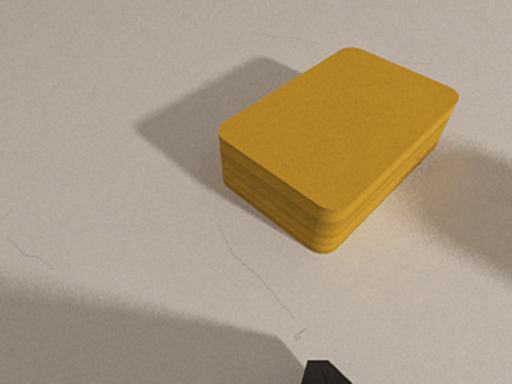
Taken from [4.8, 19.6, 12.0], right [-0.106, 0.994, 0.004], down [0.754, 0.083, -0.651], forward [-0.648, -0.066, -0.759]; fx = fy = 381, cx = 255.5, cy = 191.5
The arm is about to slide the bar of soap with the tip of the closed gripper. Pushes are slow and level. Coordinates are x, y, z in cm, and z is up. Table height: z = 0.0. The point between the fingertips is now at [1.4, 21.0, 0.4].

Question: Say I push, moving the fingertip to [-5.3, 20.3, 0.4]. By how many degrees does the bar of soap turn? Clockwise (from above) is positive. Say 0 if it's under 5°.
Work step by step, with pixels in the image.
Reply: The push goes from [316, 370] to [300, 192].
In the image, it goes mostly up.
The center of mass is at [338, 136]. Projected to the push's height, it's at [335, 151].
The push's line passes left of the center of mass.
Pushing up, left of the center of mass, turns it clockwise.
Answer: 8
